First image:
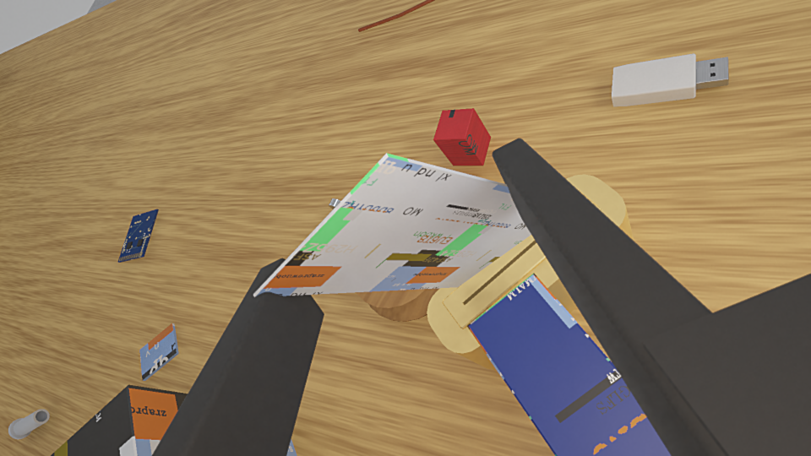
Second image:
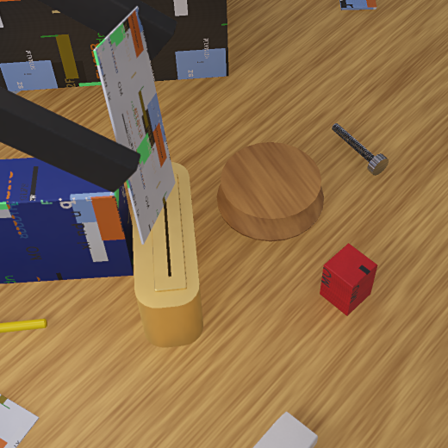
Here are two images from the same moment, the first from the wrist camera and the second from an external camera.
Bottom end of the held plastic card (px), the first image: (510, 248)
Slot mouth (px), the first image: (517, 257)
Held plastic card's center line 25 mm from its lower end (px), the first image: (470, 245)
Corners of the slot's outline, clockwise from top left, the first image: (464, 301), (570, 208), (573, 211), (466, 304)
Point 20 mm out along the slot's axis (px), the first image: (501, 236)
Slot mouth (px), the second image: (166, 228)
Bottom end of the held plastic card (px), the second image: (159, 211)
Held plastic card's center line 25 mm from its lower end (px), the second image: (148, 163)
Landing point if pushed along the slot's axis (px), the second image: (162, 228)
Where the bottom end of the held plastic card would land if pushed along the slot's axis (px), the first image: (520, 260)

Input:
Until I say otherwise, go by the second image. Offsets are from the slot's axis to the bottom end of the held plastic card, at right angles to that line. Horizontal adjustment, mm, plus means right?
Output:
2.0 mm

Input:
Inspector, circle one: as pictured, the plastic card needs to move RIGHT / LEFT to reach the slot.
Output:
Right

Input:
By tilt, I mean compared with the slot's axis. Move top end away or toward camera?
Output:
toward

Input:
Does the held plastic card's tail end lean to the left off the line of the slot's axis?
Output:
Yes

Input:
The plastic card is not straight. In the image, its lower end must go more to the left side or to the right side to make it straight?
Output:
left

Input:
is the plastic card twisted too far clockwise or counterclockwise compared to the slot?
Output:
clockwise

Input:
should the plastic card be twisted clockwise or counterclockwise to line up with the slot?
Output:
counterclockwise
